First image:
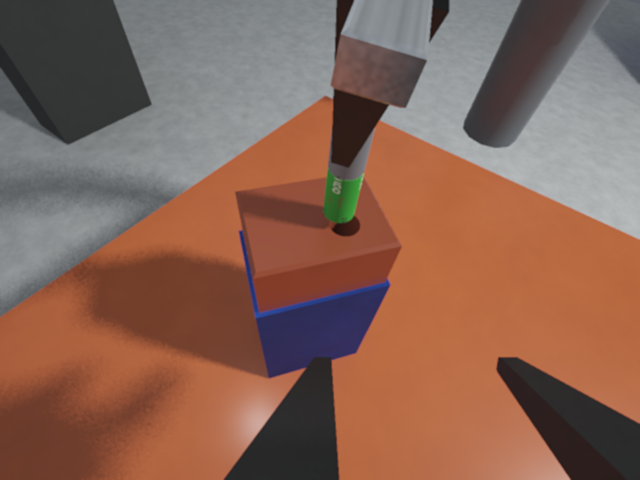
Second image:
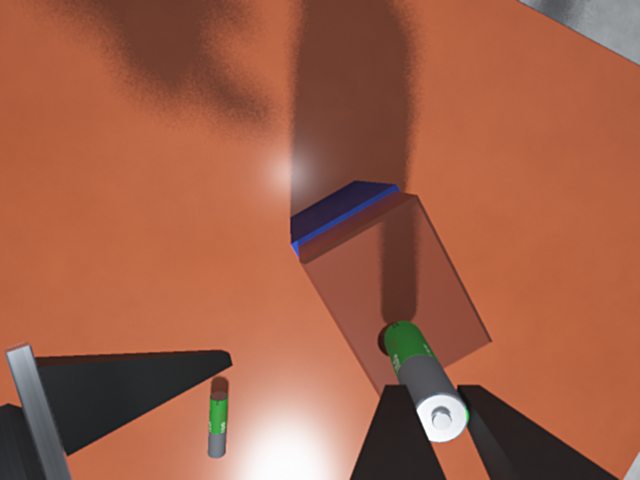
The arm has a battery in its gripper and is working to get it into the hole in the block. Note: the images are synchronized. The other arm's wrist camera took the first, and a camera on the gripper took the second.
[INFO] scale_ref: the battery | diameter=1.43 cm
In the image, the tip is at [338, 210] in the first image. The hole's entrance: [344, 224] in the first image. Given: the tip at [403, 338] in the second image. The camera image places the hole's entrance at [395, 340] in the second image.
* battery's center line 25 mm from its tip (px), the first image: [345, 172]
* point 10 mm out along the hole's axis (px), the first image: [347, 209]
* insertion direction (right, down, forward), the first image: [-0.07, 0.59, 0.80]
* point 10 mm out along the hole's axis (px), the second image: [403, 350]
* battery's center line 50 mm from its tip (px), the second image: [440, 418]
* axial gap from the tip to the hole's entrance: 7.6 mm
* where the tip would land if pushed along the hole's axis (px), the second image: [397, 330]
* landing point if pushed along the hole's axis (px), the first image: [336, 221]
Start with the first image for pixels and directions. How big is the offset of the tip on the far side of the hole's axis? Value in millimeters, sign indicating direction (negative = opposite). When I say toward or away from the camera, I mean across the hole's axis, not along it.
+0.7
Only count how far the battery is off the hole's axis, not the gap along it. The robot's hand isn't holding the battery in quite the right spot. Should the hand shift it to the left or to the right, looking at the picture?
It should shift it to the right.
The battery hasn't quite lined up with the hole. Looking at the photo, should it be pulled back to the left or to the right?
It should be pulled back to the right.
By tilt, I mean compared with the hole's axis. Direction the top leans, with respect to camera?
Toward the camera.
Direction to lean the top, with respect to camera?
Away from the camera.
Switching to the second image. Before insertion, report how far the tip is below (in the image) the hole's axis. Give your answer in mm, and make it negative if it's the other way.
-3.9
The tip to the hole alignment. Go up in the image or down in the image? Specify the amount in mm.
down, 3.9 mm
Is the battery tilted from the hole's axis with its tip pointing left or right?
right
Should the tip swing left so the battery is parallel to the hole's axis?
yes
